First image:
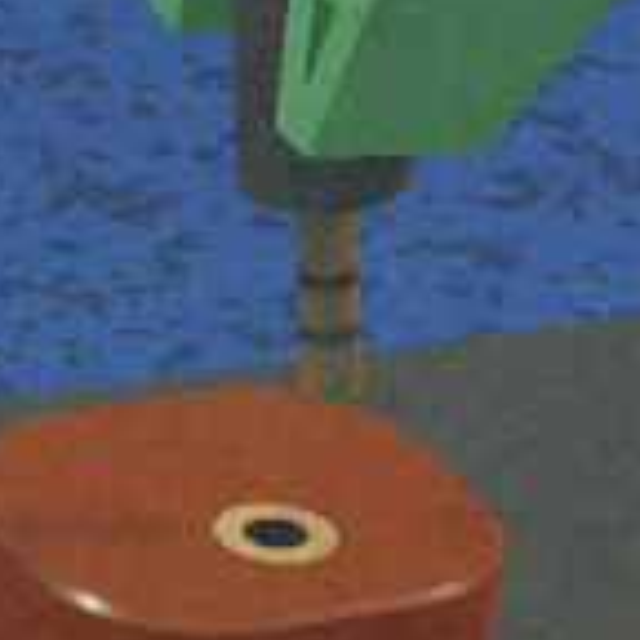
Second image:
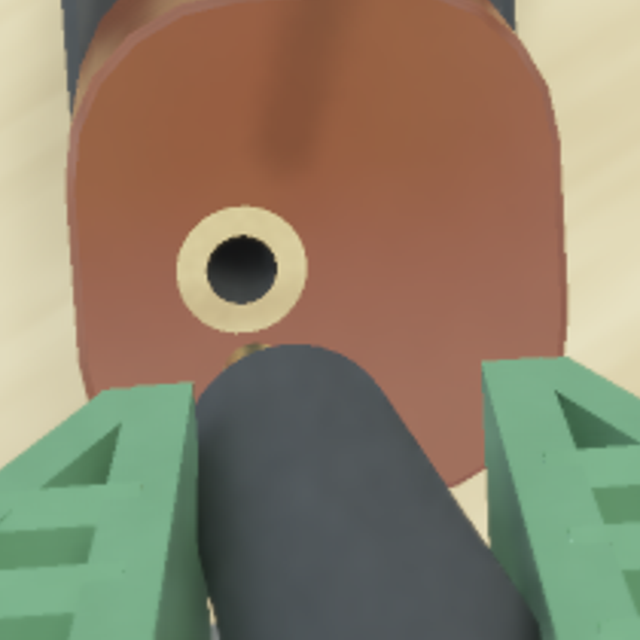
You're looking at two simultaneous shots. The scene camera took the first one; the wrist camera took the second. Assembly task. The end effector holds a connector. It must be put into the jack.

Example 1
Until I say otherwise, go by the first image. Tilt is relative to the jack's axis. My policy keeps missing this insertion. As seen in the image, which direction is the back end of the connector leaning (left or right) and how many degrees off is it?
Left, 8.4 degrees

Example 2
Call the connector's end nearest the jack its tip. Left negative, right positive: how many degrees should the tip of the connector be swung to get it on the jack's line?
-8.4°

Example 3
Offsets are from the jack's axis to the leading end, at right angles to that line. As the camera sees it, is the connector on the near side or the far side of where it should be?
the far side

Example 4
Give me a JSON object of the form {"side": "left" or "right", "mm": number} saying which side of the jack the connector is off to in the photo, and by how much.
{"side": "right", "mm": 2.2}

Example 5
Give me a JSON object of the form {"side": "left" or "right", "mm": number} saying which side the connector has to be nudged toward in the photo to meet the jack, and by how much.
{"side": "left", "mm": 2.2}
